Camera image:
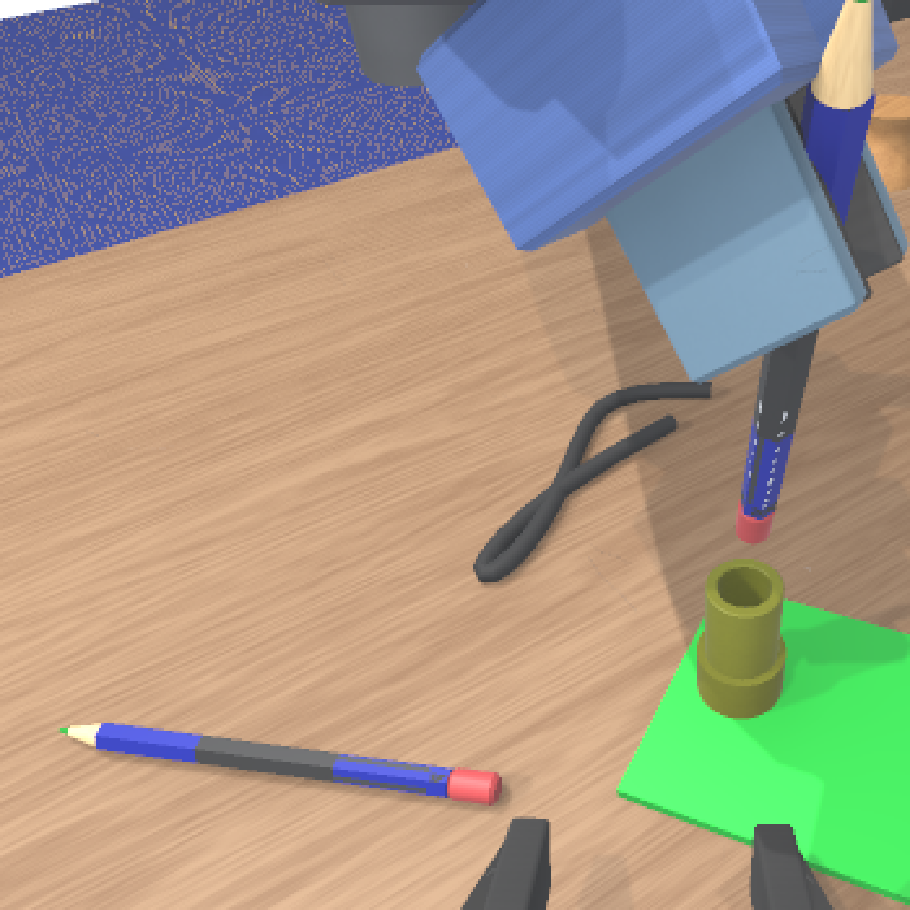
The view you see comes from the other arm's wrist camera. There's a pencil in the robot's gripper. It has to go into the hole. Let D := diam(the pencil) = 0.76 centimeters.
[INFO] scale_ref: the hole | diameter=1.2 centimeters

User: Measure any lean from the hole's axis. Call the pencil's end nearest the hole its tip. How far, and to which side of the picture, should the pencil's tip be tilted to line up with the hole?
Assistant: 4° to the right

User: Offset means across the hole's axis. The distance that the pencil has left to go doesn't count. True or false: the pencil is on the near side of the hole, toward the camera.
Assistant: False

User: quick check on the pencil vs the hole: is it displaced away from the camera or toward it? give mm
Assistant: away from the camera, 5.2 mm

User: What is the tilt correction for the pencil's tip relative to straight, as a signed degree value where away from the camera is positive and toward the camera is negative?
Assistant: -18°

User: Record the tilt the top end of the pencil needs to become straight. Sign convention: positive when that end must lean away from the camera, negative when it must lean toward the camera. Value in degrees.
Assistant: 18°

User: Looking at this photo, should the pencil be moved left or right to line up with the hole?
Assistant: It should be moved left.

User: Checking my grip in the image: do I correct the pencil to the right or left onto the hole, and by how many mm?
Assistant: Left, 1.0 mm

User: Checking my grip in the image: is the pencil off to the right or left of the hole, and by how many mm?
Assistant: Right, 1.0 mm
